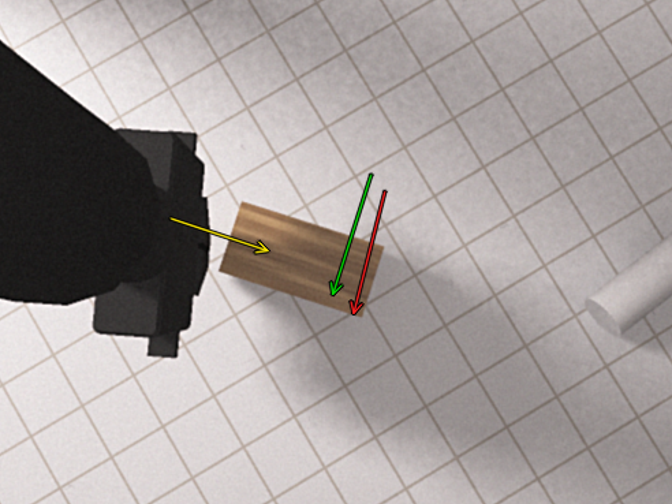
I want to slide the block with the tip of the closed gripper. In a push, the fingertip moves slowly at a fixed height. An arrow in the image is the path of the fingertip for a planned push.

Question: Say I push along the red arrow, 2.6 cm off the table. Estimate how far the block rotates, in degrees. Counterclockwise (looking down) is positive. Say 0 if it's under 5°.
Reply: -46

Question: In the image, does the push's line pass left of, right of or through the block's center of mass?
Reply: Right of it

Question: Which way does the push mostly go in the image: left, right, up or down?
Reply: down

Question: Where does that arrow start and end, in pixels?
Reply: From [384, 191] to [353, 313]
